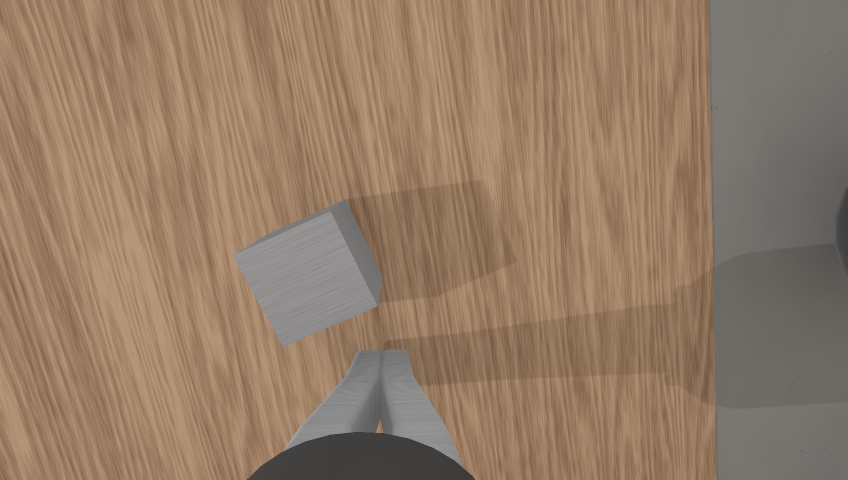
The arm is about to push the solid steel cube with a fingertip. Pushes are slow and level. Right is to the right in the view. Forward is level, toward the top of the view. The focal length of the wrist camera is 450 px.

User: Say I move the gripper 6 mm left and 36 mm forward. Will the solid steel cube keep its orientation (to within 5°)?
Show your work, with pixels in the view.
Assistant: The push goes from (382, 373) to (362, 276).
In the view, it goes mostly up.
The center of mass is at (316, 267). Projected to the push's height, it's at (321, 260).
The push's line passes right of the center of mass.
Pushing up, right of the center of mass, turns it counterclockwise.
Answer: No
